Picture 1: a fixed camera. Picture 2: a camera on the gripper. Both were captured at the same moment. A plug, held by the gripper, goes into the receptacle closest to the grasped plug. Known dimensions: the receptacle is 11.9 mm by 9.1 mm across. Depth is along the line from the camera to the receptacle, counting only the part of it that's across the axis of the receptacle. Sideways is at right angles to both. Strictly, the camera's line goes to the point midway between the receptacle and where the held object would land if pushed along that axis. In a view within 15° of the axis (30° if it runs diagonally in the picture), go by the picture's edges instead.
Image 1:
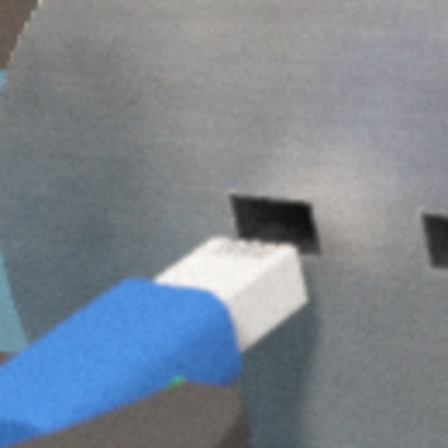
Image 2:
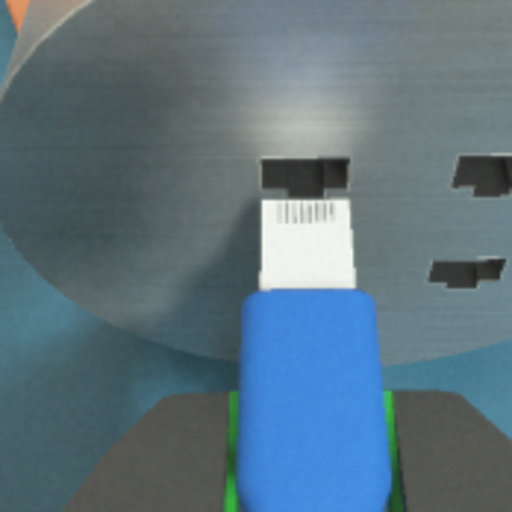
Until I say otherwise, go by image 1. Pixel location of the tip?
[261, 268]

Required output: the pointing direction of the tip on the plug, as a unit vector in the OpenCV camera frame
[0.51, -0.39, 0.76]

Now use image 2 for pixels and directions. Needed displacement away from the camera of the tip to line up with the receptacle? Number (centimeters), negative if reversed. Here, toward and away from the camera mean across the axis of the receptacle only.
-0.37

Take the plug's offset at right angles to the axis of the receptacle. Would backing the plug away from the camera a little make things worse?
Yes

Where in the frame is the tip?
[305, 213]

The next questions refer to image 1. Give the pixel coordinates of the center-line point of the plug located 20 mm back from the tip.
[153, 348]

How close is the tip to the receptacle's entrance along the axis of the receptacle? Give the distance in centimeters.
0.39 cm

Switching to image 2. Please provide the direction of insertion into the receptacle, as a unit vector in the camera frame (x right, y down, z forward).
[-0.01, -0.78, 0.63]

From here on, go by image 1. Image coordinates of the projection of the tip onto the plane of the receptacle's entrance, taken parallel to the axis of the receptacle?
[281, 253]

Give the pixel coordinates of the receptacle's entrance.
[275, 224]

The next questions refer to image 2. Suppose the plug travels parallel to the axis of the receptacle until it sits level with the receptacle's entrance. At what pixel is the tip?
[304, 190]

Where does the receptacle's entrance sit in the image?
[305, 174]

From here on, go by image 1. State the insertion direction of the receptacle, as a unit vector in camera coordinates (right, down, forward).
[0.52, -0.40, 0.76]

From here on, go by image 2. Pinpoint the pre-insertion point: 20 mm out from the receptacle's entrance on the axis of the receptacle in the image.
[308, 303]

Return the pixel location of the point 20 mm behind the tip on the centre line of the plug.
[309, 346]

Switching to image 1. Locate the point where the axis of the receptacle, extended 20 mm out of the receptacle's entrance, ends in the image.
[168, 302]
